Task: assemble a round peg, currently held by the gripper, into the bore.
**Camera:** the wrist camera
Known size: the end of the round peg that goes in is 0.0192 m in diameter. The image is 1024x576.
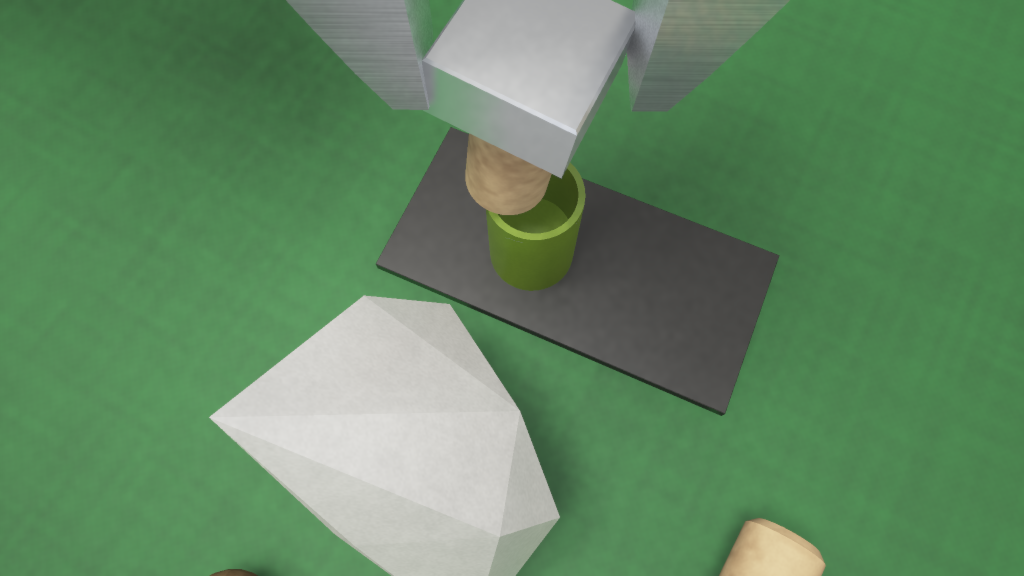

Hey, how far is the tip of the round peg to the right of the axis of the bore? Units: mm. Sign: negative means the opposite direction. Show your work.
Leading end at (505, 181), bore at (534, 193)
Gap along the axis ≈ 2.4 mm
Pushed straight in, it lands at (505, 186)
Its miss has a component of 29.0 px to the left
Scale that way ≈ 4.21 px/mm
Offset = 29.0 / 4.21 = 6.9 mm
Final answer: -6.9
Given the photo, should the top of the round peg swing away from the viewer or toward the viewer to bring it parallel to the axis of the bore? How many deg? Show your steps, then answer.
Leading end at (505, 181)
50 mm back along its center line: (535, 36)
If it were straight, that would be at (501, 38)
The difference has a component of 3.5 px away from the viewer
At about 5.0 px/mm, that's 3.5 / 5.0 = 0.7 mm
Its top leans asin(0.7 / 50) = 1° that way, so its leading end points toward the viewer
Final answer: 1° toward
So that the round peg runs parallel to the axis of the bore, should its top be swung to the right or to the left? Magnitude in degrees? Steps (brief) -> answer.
Leading end at (505, 181)
50 mm back along its center line: (535, 36)
If it were straight, that would be at (501, 38)
The difference has a component of 34.3 px to the right
At about 6.05 px/mm, that's 34.3 / 6.05 = 5.7 mm
Its top leans asin(5.7 / 50) = 7° that way, so its leading end points to the left
Final answer: 7° left
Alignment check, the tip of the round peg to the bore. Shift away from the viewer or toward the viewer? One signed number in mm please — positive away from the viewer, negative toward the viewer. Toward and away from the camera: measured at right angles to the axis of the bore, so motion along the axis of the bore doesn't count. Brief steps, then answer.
Leading end at (505, 181), bore at (534, 193)
Gap along the axis ≈ 2.4 mm
Pushed straight in, it lands at (505, 186)
Its miss has a component of 6.6 px away from the viewer
Scale that way ≈ 3.78 px/mm
Offset = 6.6 / 3.78 = 1.7 mm
Final answer: -1.7
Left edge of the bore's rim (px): (491, 193)
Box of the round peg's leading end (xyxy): [473, 153, 537, 210]
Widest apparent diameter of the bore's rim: 87 px
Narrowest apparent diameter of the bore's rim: 78 px
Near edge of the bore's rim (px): (534, 233)
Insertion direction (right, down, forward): [0.01, 0.32, 0.95]
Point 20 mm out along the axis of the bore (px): (537, 149)
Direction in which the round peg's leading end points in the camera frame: [-0.11, 0.33, 0.94]
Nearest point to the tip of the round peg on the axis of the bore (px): (535, 188)
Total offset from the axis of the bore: 7.1 mm
